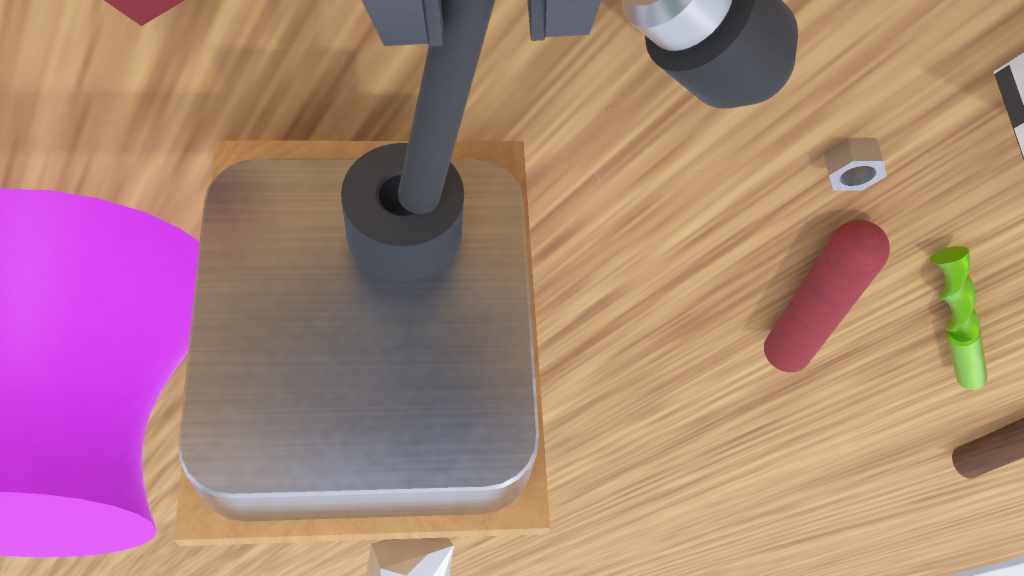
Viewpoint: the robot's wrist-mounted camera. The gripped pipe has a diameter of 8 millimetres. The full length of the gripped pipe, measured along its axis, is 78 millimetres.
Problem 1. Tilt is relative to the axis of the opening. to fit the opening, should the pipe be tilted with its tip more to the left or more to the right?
right
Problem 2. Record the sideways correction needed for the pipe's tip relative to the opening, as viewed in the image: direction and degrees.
Right, 8°
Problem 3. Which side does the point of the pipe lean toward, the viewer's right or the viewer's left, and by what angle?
The viewer's left, 8°
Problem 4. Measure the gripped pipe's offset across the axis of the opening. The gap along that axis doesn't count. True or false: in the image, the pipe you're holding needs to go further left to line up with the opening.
True
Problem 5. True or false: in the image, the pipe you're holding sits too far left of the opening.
False
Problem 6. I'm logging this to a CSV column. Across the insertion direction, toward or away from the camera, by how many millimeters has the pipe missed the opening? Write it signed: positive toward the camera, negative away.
1.2
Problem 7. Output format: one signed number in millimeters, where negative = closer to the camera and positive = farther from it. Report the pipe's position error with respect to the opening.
-1.2
